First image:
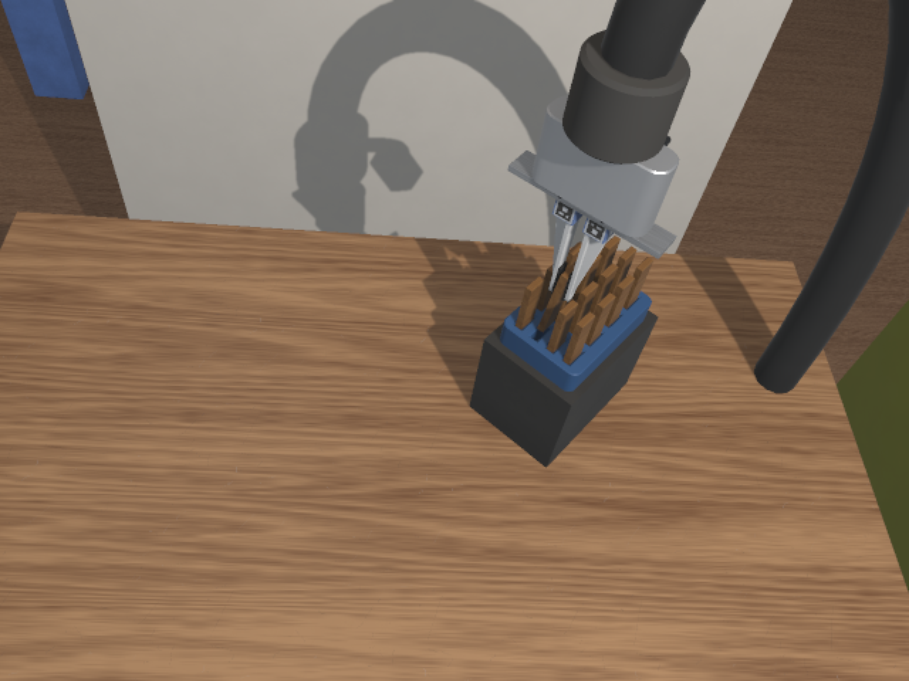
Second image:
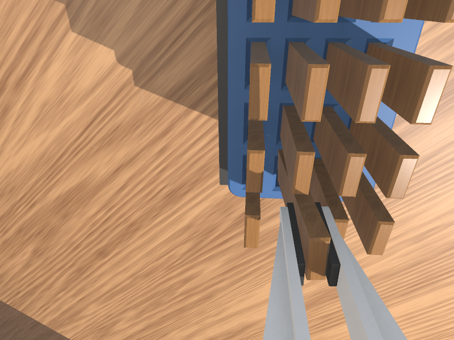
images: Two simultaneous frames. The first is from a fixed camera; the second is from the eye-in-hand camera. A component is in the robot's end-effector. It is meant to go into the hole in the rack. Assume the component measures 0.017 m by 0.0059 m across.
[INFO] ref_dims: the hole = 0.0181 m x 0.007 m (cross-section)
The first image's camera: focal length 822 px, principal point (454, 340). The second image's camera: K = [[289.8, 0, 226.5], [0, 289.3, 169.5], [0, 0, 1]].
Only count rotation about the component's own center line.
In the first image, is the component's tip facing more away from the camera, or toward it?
Away
